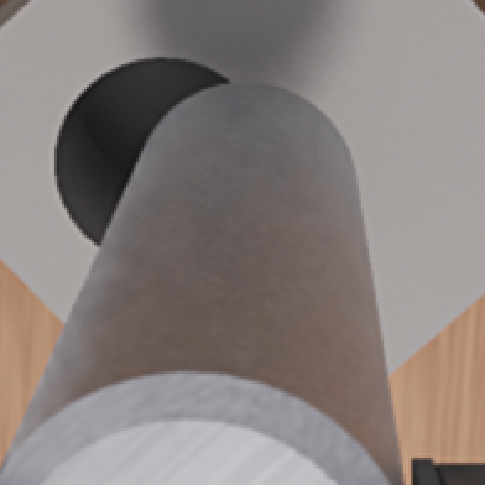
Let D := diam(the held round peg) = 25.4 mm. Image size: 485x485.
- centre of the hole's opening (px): (162, 163)
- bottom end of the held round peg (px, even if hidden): (246, 188)
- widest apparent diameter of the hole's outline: 216 px
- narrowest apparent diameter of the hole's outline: 209 px
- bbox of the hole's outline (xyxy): [54, 57, 269, 267]
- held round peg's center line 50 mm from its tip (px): (230, 310)
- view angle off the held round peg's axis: 12 deg
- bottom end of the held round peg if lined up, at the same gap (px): (160, 185)
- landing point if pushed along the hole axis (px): (244, 166)
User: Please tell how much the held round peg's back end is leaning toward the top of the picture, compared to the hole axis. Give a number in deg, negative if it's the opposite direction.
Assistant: 2
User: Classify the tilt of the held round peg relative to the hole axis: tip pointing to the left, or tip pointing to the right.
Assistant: right
